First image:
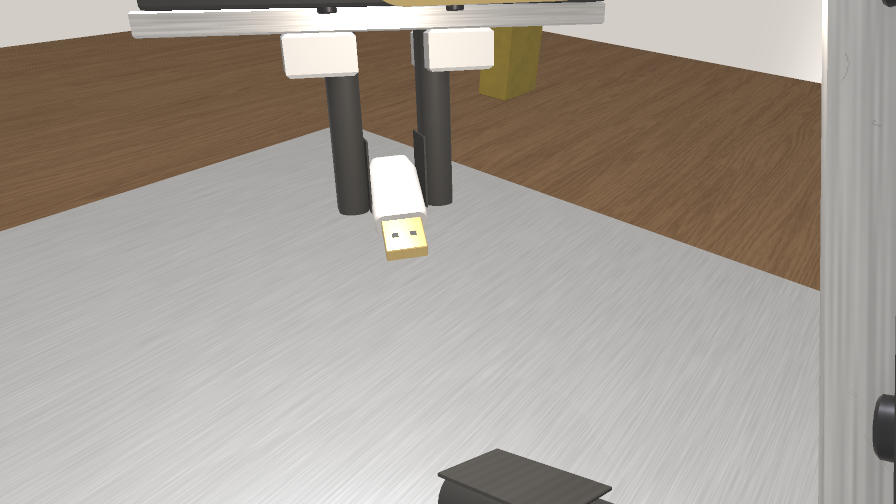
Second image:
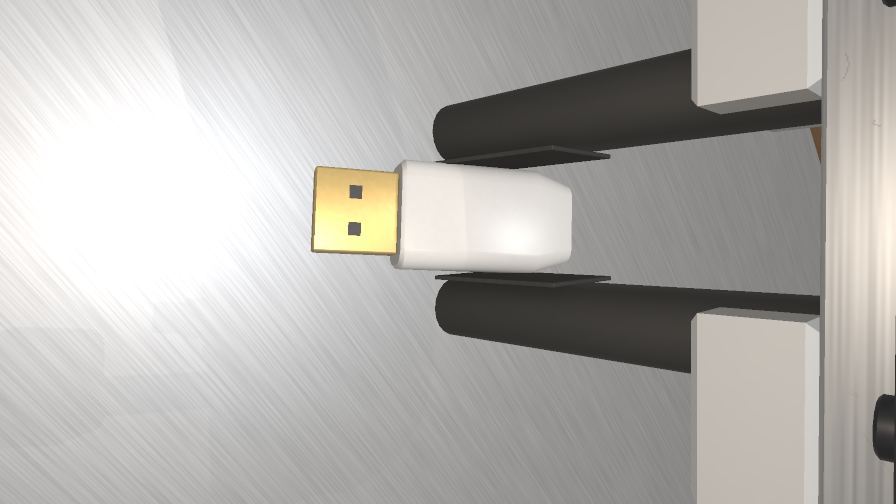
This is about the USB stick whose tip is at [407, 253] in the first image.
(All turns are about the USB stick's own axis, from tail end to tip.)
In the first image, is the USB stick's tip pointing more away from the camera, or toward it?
toward

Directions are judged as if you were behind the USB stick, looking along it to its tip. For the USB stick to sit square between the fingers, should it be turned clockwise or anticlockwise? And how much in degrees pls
5 degrees anticlockwise

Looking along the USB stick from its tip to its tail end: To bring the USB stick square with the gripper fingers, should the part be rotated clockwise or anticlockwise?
clockwise

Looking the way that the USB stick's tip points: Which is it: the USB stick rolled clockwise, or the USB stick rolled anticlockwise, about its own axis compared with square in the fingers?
clockwise
